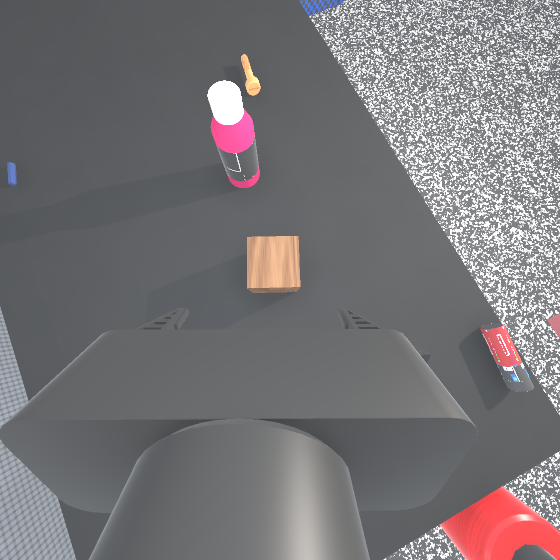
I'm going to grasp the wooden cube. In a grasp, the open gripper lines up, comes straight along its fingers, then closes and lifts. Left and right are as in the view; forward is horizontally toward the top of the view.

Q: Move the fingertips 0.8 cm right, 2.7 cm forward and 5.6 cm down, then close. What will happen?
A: The fingers miss it, and close on air.

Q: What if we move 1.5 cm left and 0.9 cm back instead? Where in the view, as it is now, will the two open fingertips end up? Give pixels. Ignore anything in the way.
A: (165, 324) and (315, 324)

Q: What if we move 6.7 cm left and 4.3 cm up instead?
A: (8, 309) and (220, 309)
